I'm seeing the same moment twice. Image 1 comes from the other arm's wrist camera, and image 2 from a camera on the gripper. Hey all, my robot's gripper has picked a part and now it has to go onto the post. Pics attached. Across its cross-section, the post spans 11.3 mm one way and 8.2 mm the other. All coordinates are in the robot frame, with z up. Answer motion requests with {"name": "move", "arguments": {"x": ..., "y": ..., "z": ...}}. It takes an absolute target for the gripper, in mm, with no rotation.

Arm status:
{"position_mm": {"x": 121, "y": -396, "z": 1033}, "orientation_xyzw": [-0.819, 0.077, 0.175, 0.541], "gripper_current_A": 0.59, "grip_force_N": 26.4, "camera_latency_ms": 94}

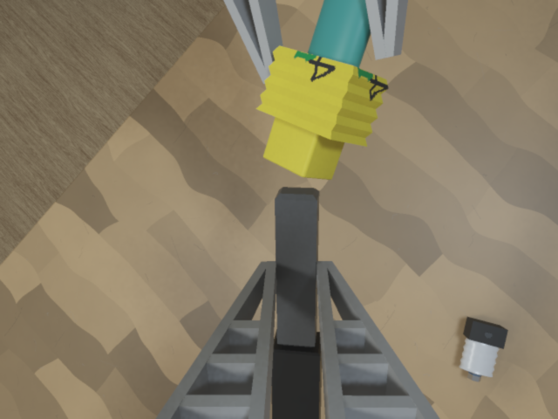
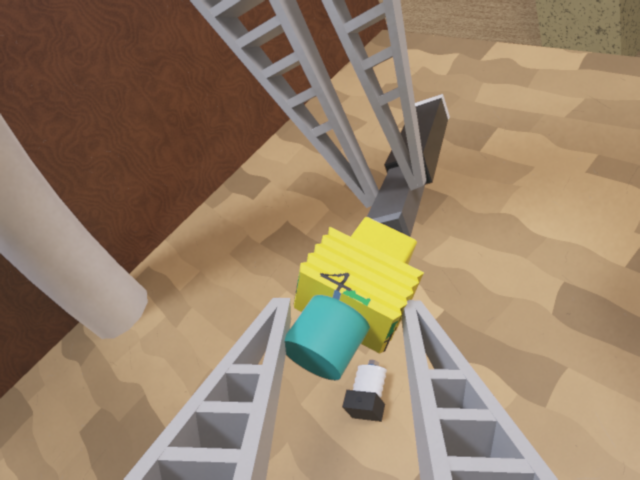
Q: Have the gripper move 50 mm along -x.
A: {"name": "move", "arguments": {"x": 71, "y": -396, "z": 1033}}
